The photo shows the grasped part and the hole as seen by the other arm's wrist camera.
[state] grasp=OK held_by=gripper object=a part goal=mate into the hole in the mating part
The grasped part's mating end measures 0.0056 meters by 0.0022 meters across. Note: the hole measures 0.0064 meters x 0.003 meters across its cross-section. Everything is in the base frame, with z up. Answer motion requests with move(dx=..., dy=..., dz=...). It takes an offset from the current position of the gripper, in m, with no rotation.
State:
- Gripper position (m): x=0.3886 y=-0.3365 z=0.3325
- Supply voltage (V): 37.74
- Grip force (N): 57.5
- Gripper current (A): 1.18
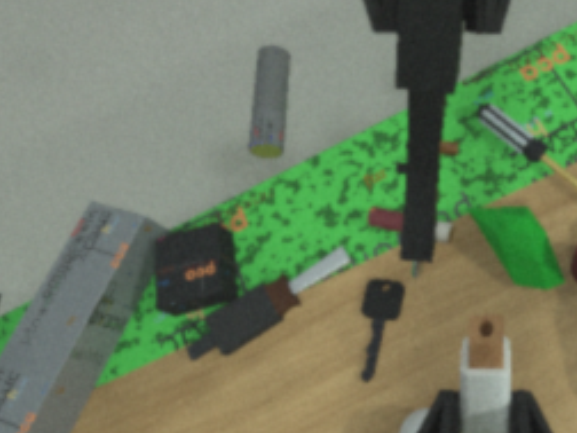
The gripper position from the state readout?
x=0.3886 y=-0.3365 z=0.3325
